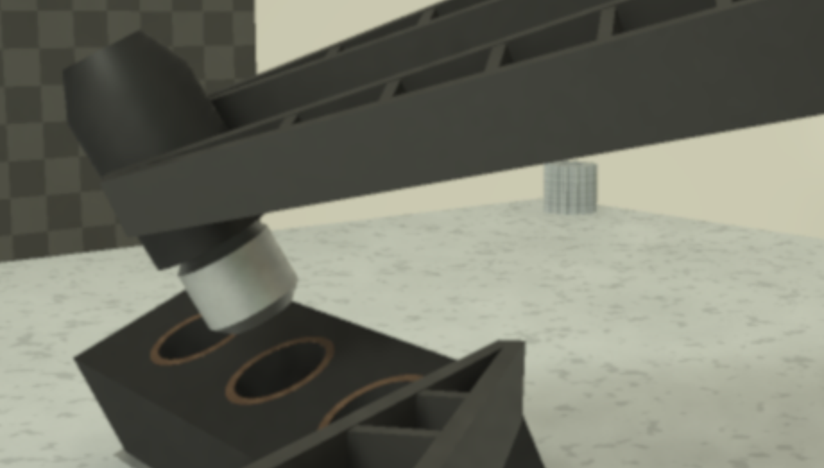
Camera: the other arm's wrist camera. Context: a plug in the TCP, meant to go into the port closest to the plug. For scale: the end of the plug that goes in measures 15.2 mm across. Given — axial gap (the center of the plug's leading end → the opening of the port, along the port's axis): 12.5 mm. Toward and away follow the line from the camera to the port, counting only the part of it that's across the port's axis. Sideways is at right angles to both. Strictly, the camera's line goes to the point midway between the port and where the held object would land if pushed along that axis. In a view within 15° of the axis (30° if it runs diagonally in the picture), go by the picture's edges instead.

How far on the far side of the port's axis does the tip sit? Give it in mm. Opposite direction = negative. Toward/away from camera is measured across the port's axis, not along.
-6.5
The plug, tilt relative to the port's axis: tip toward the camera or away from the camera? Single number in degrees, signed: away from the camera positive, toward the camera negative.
-11
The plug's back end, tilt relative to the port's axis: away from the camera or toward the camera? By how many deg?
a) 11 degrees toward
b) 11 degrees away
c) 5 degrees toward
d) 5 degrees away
b
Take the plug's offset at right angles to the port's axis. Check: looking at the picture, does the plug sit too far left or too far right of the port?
Too far right
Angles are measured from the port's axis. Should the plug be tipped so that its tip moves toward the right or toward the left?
Its tip should move toward the left.
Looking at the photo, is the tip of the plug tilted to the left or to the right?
To the right.
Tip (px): (261, 315)
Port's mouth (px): (280, 369)
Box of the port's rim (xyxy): [234, 341, 325, 399]
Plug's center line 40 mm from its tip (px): (122, 84)
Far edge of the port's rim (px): (271, 352)
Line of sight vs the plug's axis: 79 degrees
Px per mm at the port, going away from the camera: 2.6
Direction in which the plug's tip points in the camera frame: [0.45, 0.86, 0.26]
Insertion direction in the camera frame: [0.31, 0.86, 0.41]
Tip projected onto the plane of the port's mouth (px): (294, 381)
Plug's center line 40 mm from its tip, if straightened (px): (146, 79)
